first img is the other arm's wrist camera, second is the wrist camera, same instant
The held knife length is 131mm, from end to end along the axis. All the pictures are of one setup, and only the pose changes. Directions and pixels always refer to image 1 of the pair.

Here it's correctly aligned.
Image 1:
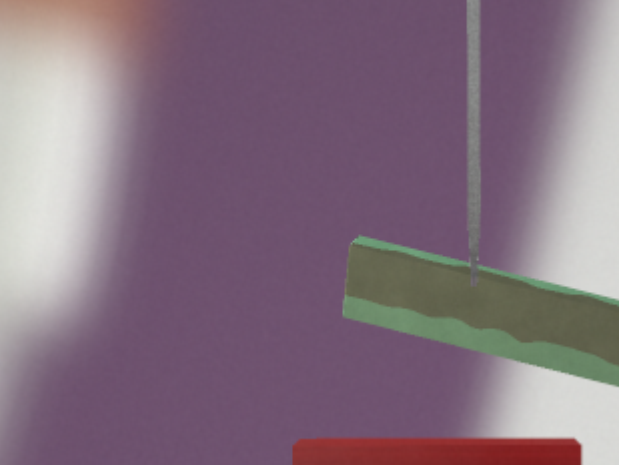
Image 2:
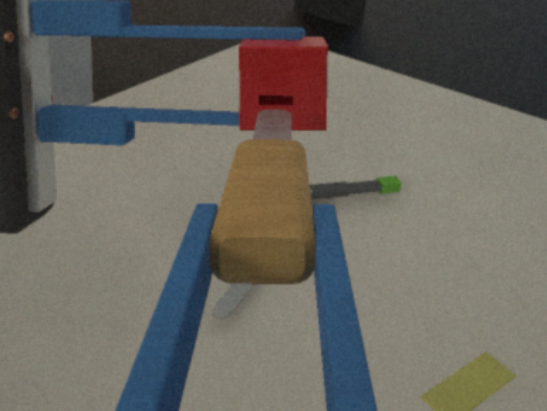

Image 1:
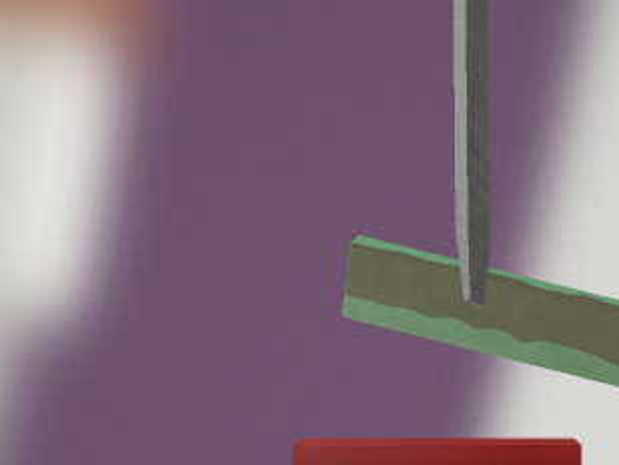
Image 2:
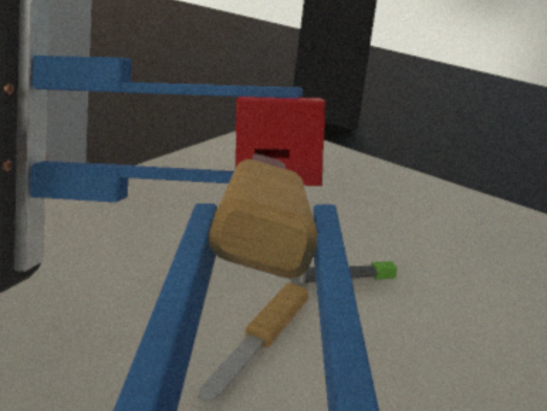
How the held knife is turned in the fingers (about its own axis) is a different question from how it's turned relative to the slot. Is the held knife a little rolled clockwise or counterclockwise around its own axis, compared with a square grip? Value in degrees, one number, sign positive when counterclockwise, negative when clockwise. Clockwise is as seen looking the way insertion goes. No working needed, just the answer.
-16

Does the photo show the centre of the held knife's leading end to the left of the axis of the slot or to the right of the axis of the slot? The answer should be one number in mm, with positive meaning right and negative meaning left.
0.0

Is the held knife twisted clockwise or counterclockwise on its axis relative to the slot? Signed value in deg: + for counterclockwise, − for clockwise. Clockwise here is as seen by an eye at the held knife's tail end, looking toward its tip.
-15

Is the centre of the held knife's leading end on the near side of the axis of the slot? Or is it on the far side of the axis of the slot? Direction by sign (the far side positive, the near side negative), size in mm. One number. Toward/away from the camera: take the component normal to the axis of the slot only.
-0.8

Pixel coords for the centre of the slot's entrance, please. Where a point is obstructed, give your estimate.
(474, 438)
